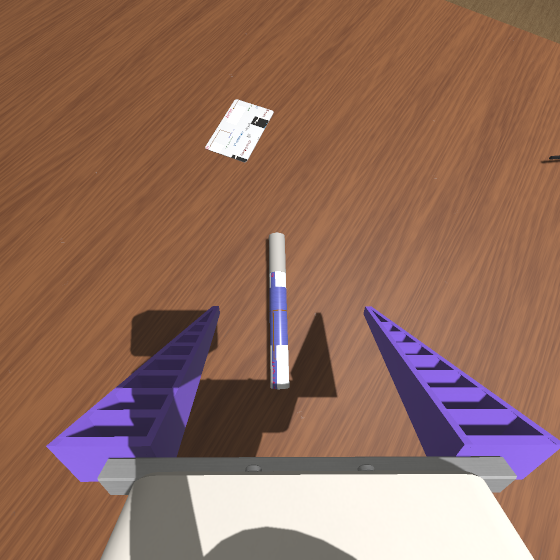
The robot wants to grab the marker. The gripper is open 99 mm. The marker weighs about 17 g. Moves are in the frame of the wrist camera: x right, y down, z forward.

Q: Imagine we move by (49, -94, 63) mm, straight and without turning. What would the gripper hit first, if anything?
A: Nothing
